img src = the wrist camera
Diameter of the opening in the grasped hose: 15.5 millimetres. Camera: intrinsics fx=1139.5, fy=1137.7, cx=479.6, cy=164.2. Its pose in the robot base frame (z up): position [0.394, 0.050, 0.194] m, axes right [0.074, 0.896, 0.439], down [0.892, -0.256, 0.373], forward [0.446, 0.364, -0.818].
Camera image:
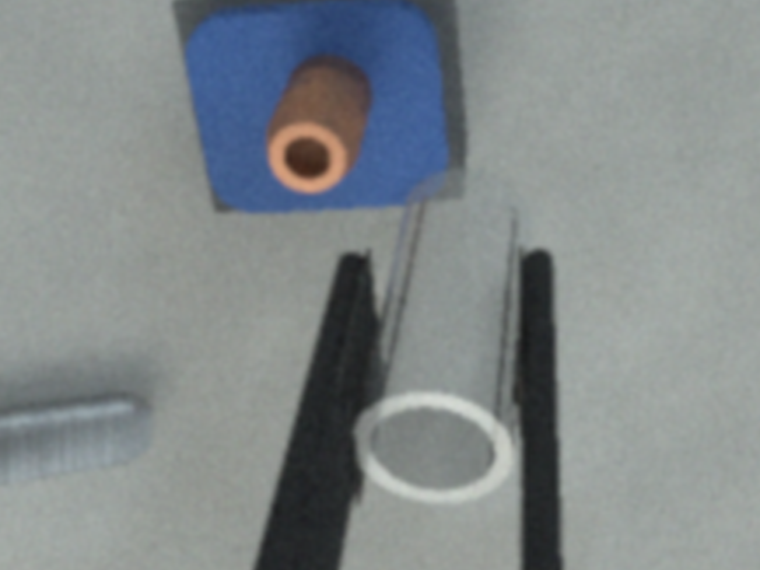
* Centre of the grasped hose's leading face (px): (467, 219)
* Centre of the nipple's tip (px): (307, 158)
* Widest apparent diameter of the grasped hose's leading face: 128 px
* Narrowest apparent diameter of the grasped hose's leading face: 100 px
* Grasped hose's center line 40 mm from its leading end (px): (438, 412)
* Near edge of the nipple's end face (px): (312, 124)
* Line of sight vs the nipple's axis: 28 degrees
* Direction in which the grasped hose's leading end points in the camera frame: [0.08, -0.58, 0.81]
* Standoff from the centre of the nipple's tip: 1.7 mm
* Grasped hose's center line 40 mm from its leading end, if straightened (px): (458, 376)
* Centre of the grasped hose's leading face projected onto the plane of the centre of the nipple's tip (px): (468, 213)

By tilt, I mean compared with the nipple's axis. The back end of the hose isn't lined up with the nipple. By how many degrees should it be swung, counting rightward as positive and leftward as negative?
+2°

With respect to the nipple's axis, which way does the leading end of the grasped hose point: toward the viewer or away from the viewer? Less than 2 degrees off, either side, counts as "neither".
Toward

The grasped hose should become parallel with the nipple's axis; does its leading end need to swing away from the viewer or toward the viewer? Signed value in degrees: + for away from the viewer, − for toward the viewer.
+9

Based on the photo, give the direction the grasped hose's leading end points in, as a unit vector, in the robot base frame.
[-0.15, 0.52, -0.84]

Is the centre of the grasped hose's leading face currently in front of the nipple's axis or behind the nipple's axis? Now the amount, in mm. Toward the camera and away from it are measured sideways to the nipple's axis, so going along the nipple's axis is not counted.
Behind, 4.3 mm

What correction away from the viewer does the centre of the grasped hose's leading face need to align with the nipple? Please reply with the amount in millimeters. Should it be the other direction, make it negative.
-4.3

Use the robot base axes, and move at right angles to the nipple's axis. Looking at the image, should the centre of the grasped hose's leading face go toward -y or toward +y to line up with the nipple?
-y

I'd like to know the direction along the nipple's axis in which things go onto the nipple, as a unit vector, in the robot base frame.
[0.00, 0.46, -0.89]

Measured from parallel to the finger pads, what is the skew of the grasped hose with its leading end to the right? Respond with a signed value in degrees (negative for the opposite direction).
+3

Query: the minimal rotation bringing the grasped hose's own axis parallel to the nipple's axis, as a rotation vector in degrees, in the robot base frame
[-4, -7, -4]
